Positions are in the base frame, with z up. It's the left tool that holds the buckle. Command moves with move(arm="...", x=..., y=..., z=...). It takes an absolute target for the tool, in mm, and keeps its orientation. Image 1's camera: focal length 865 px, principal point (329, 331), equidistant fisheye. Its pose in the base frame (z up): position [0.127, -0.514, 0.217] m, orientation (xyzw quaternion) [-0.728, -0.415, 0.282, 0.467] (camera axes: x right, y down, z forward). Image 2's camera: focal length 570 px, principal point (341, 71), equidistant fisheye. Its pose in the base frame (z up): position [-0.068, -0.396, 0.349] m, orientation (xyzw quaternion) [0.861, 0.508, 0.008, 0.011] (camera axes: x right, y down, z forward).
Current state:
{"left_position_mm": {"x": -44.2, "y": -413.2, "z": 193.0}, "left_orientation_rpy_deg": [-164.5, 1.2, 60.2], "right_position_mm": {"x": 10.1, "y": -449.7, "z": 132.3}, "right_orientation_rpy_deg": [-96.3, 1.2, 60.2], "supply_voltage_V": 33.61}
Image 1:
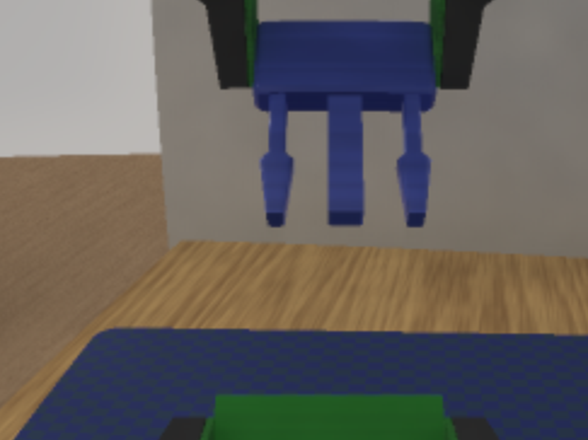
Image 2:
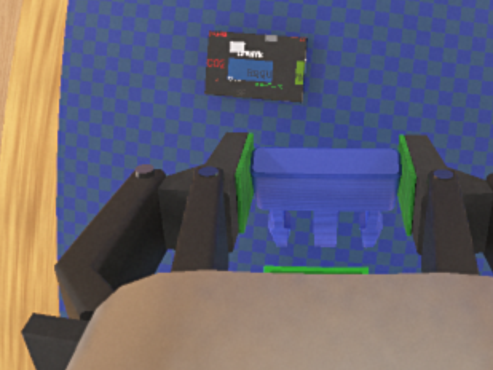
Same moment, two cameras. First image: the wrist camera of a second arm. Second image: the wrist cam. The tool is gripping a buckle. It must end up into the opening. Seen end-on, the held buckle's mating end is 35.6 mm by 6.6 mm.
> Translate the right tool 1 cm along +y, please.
move(arm="right", x=10.1, y=-439.7, z=132.3)
